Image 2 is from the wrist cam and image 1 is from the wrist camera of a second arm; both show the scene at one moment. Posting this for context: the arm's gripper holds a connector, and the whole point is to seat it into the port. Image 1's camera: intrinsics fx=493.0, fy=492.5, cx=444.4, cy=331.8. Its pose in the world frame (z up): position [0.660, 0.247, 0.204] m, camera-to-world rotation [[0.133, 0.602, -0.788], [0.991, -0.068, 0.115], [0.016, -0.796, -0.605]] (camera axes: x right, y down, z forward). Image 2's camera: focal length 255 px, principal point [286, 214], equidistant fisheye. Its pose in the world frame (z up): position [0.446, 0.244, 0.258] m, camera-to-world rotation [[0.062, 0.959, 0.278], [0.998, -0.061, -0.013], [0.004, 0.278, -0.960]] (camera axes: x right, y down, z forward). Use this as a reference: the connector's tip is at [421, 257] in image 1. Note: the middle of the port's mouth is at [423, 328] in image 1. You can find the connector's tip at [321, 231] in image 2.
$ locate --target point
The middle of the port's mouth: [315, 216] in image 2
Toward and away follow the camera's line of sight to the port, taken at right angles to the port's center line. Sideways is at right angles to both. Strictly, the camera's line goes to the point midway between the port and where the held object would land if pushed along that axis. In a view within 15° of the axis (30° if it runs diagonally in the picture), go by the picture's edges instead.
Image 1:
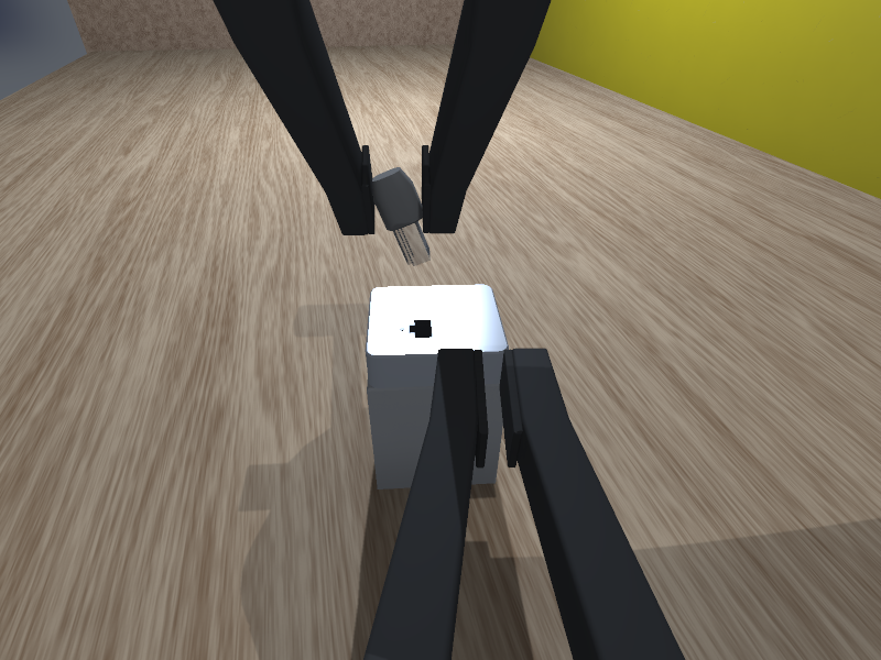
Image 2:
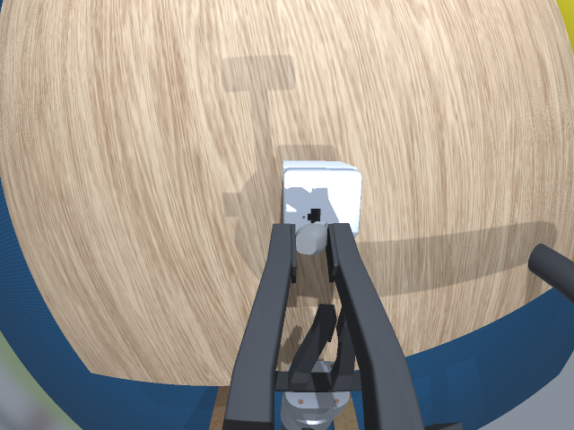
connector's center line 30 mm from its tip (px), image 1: [388, 180]
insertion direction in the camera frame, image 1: [-0.02, 0.80, 0.61]
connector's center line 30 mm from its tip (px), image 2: [307, 242]
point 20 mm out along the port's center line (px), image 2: [319, 225]
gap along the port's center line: 32.2 mm
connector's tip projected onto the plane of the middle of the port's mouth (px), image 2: [315, 215]
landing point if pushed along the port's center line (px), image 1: [422, 327]

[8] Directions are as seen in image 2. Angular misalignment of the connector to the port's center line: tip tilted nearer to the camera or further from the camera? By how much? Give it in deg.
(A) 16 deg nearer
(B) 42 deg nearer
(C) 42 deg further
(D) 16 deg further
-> D

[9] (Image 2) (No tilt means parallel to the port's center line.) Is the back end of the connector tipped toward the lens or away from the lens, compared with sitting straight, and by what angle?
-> Toward the lens, 16°

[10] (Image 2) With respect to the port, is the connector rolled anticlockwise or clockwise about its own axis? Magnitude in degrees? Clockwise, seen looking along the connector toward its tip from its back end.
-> 0 deg

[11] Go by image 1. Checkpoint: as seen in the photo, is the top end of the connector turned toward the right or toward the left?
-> left

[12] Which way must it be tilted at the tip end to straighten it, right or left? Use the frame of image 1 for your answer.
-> left
